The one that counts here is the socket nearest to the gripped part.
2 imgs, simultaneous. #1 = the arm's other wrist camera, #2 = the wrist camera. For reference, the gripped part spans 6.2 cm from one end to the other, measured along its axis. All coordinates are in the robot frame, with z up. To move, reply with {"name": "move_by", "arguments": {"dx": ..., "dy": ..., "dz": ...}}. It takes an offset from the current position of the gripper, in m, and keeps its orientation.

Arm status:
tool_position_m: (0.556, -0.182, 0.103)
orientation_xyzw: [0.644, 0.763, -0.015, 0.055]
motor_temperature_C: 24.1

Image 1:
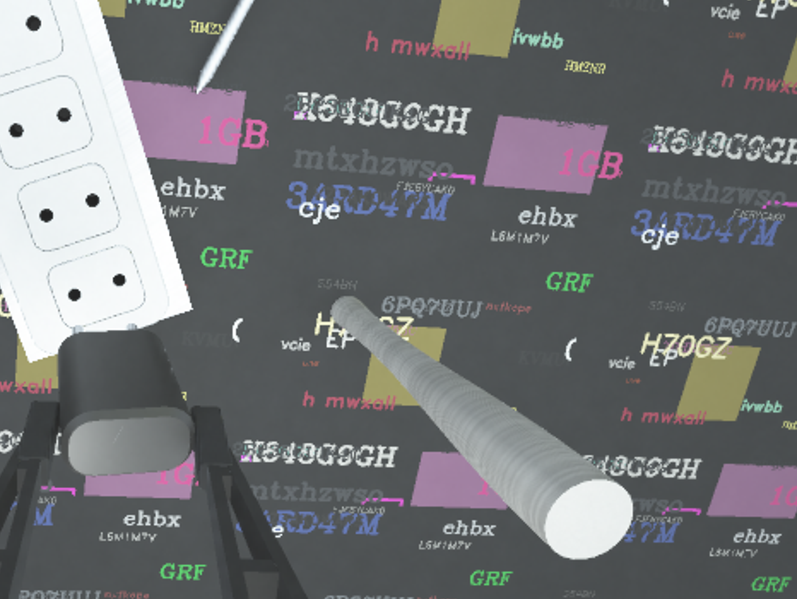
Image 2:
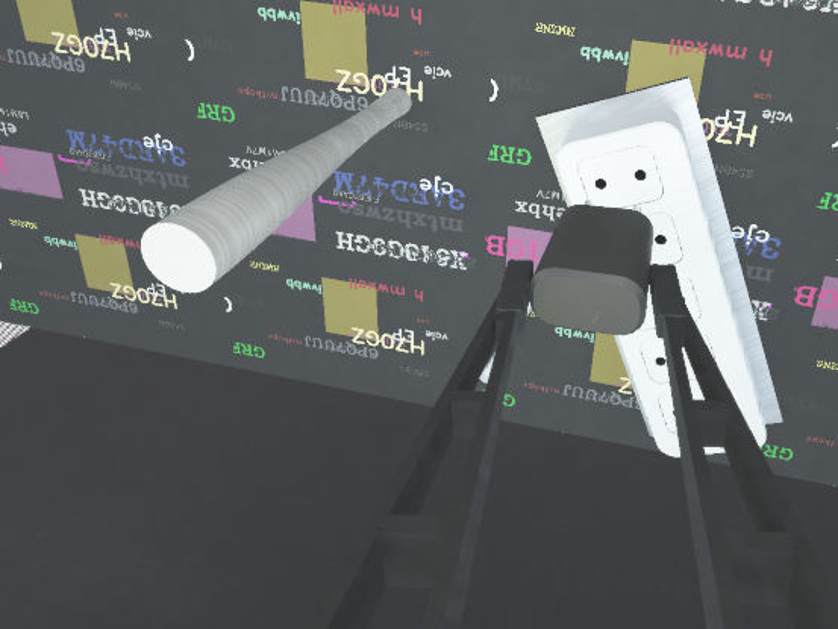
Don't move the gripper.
{"name": "move_by", "arguments": {"dx": 0.000, "dy": 0.000, "dz": 0.000}}
